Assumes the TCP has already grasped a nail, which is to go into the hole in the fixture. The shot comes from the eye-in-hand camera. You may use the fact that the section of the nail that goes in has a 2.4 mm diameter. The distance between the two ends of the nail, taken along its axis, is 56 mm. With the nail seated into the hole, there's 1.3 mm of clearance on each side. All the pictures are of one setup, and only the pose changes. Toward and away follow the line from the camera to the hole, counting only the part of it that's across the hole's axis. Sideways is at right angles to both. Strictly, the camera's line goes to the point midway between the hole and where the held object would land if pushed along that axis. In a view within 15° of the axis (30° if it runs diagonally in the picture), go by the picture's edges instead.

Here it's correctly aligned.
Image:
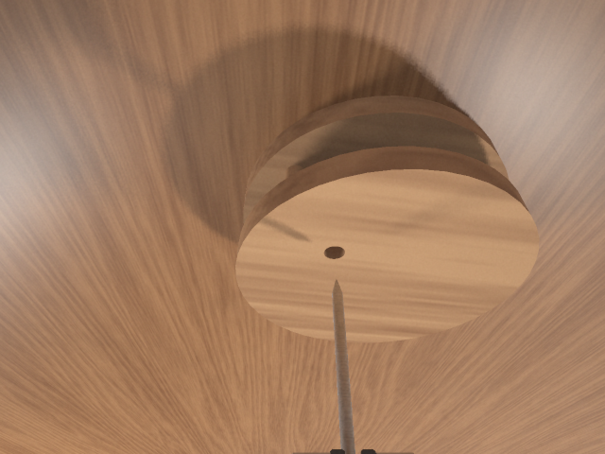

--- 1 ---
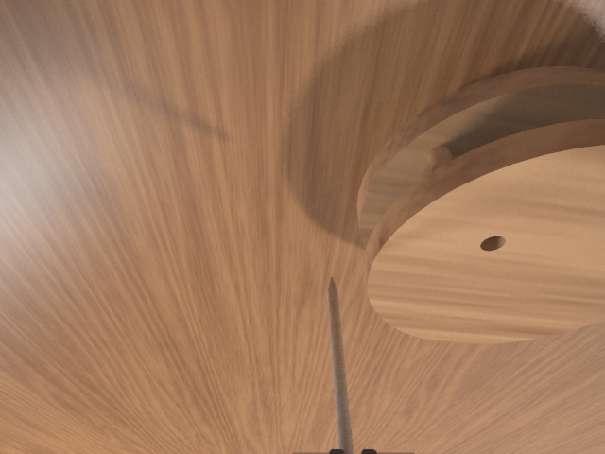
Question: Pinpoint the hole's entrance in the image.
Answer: [492, 243]

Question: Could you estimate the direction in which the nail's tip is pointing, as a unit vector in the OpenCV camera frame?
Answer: [-0.02, -0.77, 0.63]

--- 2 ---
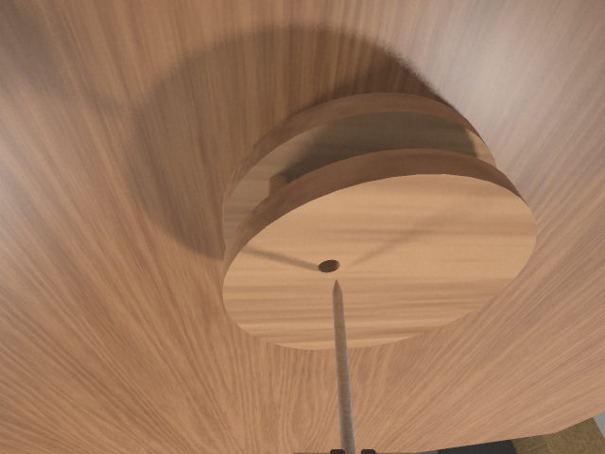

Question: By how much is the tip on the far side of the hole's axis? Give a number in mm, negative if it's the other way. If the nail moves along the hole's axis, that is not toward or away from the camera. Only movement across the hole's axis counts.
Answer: 3.2

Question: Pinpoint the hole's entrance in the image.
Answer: [329, 266]

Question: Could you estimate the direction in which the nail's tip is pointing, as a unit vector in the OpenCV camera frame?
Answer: [0.00, -0.75, 0.66]

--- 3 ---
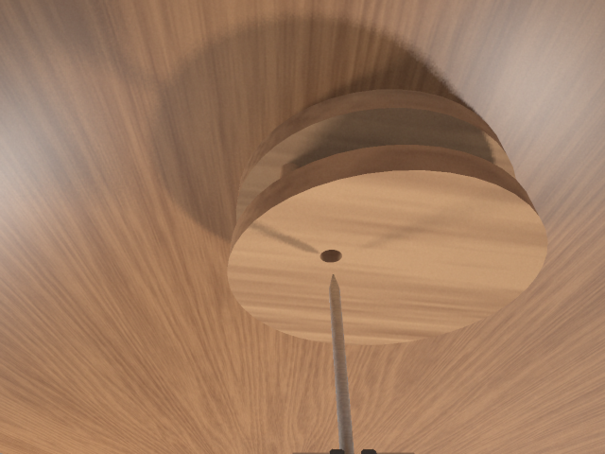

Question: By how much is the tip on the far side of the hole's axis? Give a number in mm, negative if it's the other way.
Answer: 1.1

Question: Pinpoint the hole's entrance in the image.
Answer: [331, 256]

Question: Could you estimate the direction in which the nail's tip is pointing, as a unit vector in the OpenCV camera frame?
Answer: [-0.02, -0.79, 0.61]

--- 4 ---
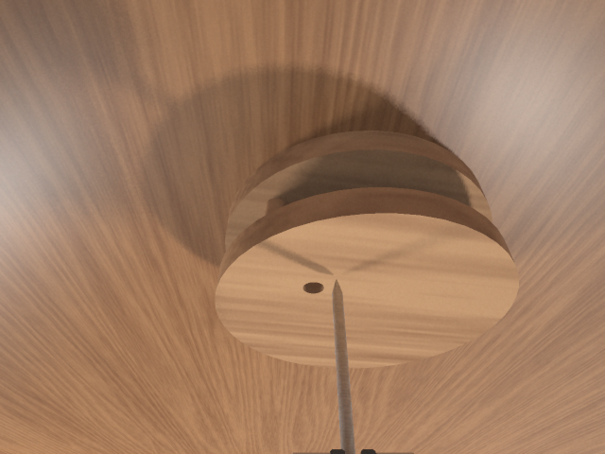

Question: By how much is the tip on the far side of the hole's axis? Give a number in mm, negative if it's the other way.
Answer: -4.6

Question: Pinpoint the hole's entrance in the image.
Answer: [313, 287]

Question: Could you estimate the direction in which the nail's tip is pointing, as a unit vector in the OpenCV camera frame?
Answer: [0.00, -0.75, 0.66]

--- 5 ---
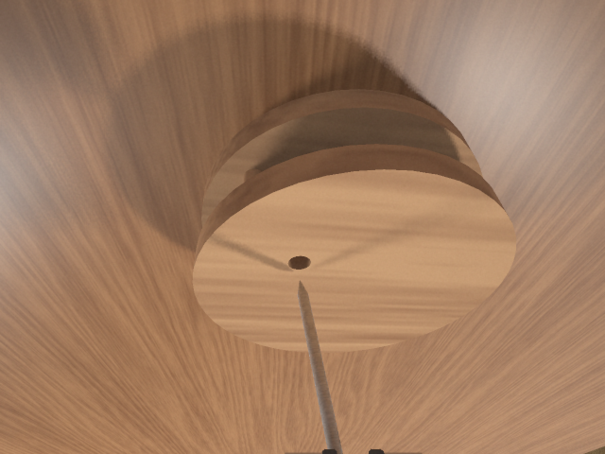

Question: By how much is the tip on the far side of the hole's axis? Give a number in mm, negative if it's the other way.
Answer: 4.1

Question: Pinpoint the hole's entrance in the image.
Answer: [299, 262]

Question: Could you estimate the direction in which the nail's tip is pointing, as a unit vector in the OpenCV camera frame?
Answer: [-0.18, -0.75, 0.64]

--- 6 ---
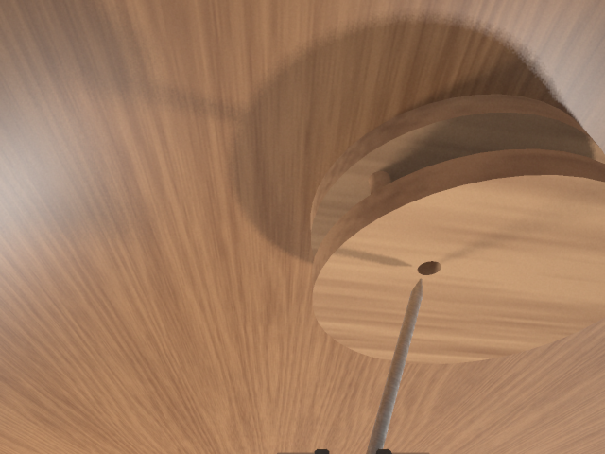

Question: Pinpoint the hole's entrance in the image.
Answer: [429, 268]

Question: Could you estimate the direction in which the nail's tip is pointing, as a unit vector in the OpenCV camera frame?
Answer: [0.38, -0.78, 0.50]

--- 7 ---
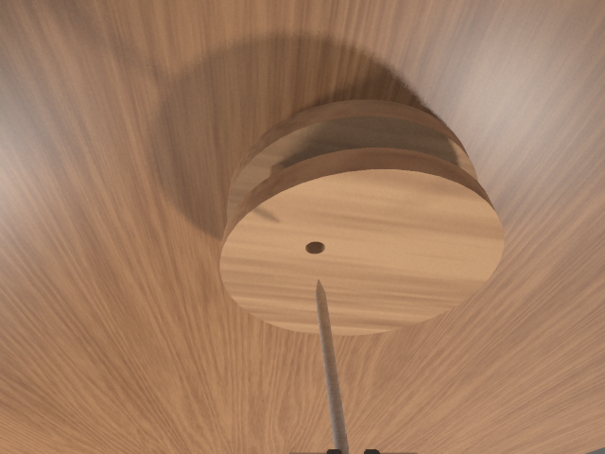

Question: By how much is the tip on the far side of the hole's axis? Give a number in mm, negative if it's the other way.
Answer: -3.1

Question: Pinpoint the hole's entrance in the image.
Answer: [315, 247]

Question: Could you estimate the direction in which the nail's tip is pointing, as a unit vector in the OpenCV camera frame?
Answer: [-0.09, -0.75, 0.65]
